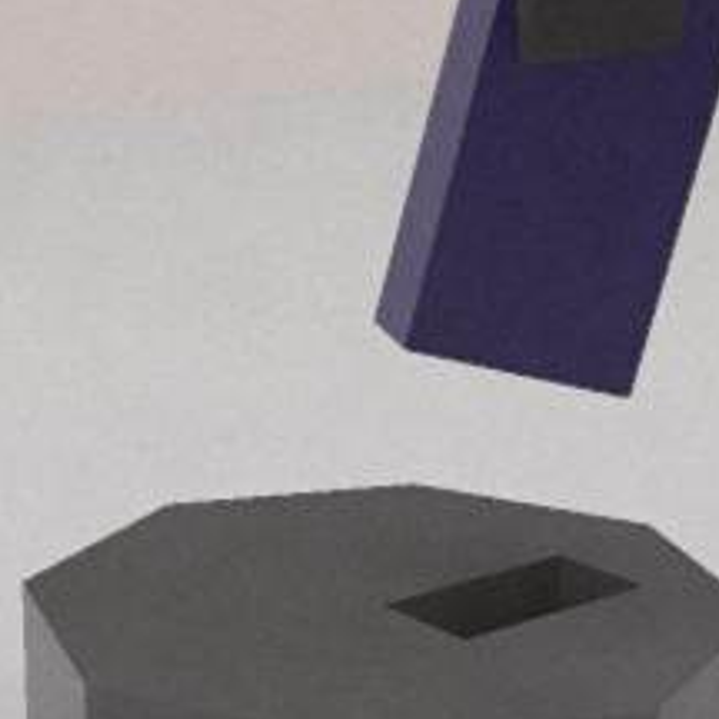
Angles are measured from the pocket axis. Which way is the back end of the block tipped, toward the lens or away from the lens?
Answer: Away from the lens

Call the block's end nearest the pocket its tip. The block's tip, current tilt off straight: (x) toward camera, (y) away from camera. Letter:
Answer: x

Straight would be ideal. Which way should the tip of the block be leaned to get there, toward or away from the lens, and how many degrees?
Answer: Away from the lens, 6°

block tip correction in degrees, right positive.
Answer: 14

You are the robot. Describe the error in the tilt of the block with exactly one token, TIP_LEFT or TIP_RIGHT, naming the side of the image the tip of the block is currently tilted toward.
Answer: TIP_LEFT

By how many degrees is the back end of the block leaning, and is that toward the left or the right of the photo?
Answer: 14°, toward the right.

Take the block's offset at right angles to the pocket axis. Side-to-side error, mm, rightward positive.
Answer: -3 mm

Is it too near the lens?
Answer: No

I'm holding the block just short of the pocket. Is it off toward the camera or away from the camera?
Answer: It's off away from the camera.
